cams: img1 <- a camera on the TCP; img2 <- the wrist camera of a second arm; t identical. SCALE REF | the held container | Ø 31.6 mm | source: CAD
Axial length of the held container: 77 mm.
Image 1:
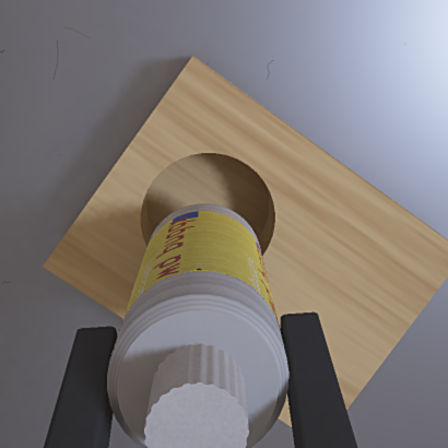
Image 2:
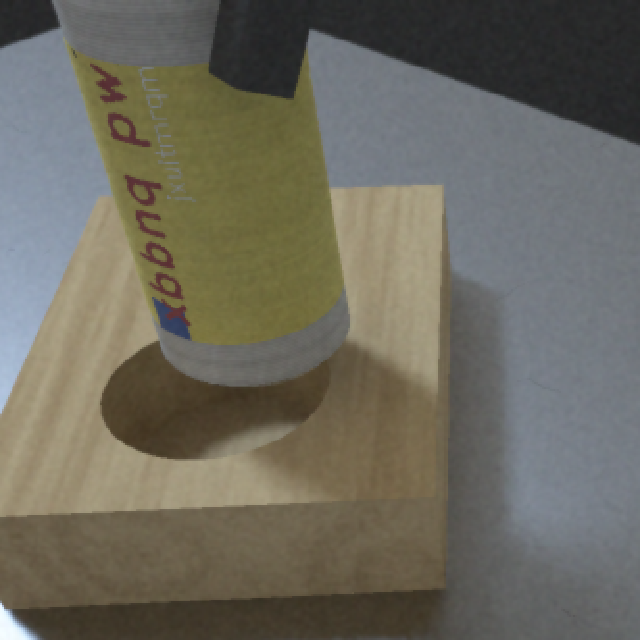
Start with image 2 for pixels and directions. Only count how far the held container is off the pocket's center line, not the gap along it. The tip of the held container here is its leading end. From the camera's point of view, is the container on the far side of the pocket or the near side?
The far side
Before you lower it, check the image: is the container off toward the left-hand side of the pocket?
No
